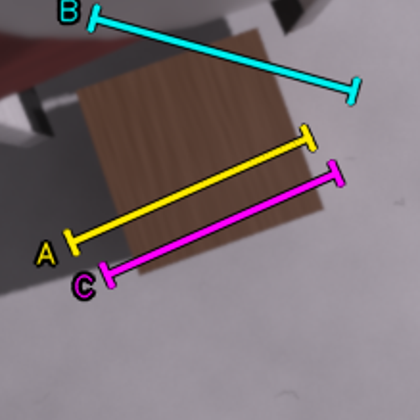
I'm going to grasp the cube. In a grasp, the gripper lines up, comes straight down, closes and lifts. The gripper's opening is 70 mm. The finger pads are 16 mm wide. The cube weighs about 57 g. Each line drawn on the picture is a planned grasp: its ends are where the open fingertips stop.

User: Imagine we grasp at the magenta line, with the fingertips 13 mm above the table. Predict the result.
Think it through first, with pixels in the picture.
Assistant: Open fingertips: [107, 275] and [336, 173]
Way in: clear.
The fingers overlap it by 33 mm from their tips.
Width at the pads: 45 mm
Once gripped, the pads press on it head-on.
Weight: about 57 g
Center of mass: [196, 153], 21 mm horizontally from the middle of where it's gripped
The pads can hold that.
Answer: It's held firmly, and lifts cleanly.
